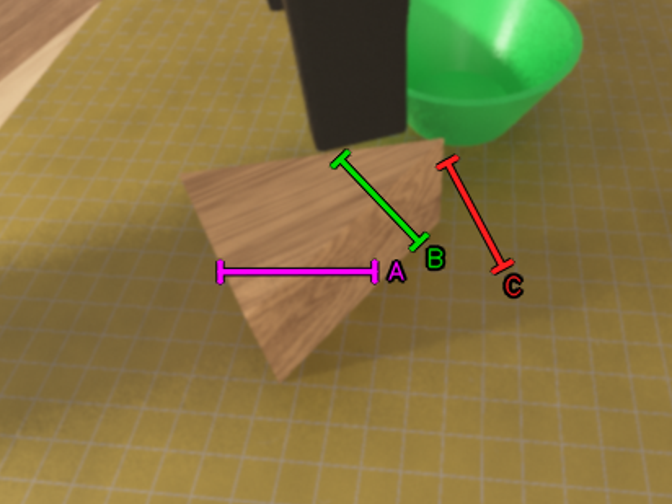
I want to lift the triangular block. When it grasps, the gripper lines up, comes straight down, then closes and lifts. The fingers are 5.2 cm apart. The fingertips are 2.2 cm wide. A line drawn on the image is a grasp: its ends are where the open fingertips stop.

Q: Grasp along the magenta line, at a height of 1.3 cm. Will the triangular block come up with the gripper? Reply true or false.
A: false
